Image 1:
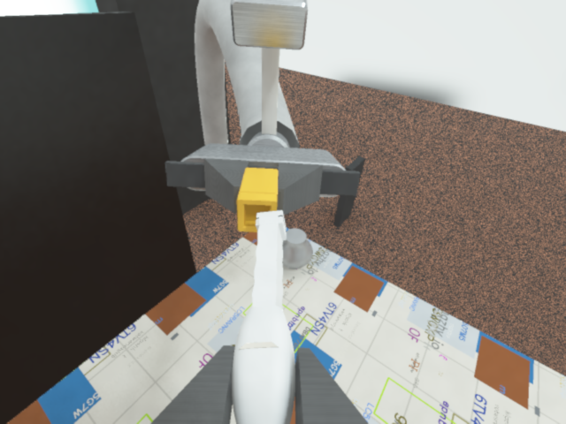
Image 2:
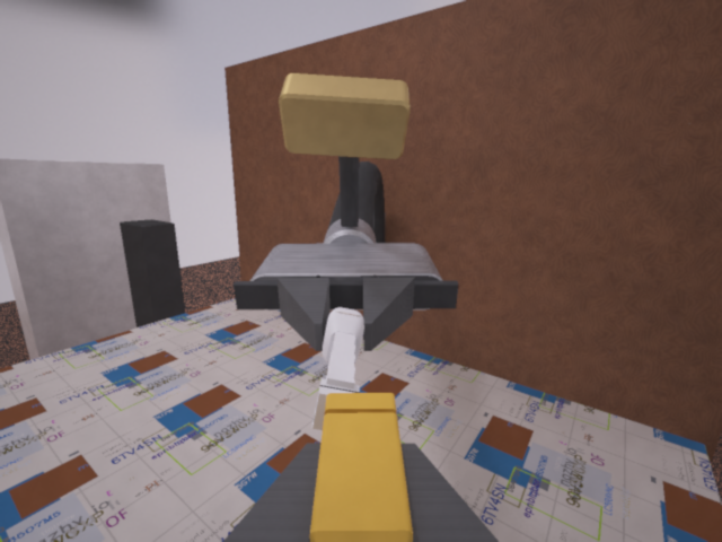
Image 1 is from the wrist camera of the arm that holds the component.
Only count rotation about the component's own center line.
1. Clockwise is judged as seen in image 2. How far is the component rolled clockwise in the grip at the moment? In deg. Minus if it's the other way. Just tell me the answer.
12

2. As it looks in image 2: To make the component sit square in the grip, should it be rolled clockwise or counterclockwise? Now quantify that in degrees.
Counterclockwise, 12 deg

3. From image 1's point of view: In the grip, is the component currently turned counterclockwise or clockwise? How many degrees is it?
Counterclockwise, 12 deg
